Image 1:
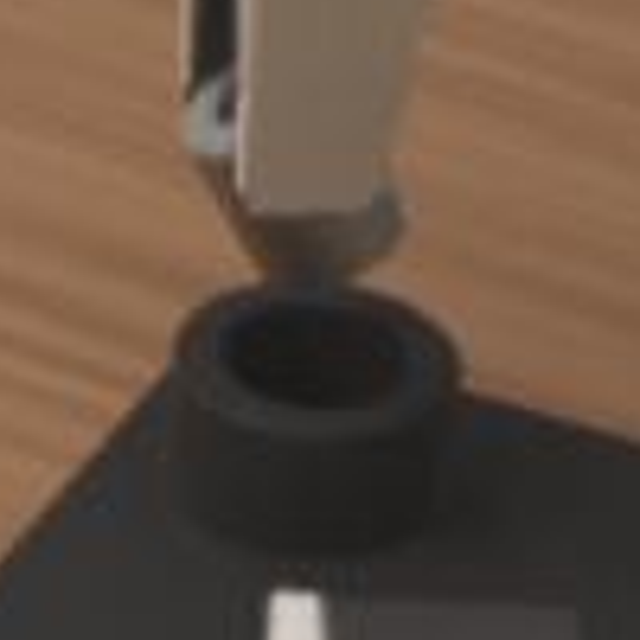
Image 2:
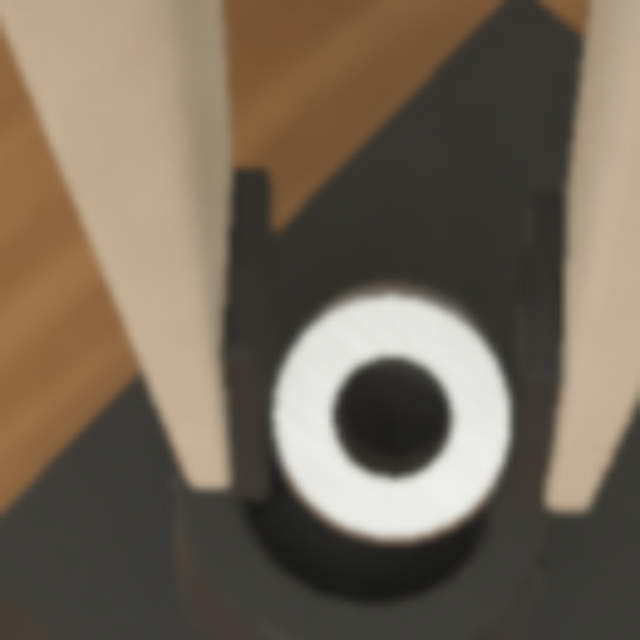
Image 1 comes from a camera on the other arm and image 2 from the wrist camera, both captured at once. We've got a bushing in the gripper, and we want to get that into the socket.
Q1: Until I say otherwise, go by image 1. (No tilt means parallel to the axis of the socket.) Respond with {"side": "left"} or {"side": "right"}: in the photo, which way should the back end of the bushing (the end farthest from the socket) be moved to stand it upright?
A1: {"side": "right"}

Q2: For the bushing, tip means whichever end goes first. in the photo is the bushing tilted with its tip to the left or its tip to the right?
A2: right

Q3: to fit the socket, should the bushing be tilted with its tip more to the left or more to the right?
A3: left

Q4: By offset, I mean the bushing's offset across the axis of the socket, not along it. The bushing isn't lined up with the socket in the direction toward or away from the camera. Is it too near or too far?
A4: Too near

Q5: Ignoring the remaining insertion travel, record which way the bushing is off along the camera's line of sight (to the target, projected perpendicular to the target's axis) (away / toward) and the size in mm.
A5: Toward, 0.8 mm

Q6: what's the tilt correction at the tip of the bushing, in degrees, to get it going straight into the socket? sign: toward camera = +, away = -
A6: +7°

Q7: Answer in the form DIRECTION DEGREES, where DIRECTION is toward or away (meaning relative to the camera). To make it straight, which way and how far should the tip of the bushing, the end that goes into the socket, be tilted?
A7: toward 7
